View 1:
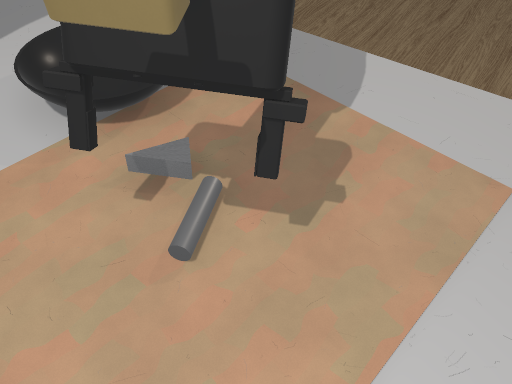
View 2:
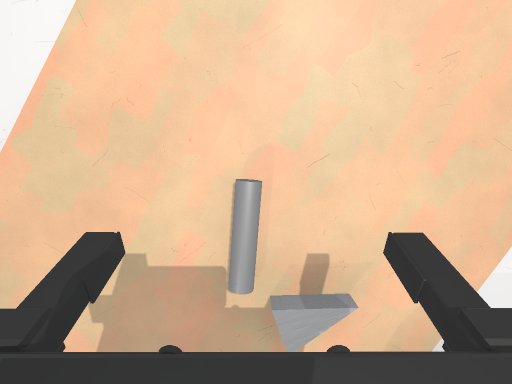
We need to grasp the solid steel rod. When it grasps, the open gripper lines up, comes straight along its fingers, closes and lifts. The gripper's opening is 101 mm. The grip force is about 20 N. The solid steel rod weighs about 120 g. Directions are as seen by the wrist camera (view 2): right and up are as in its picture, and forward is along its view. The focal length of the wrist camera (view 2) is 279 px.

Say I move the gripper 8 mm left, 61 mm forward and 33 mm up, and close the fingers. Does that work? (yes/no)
no

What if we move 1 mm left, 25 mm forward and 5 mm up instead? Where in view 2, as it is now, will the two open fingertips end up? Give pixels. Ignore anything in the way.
(145, 222) and (358, 223)
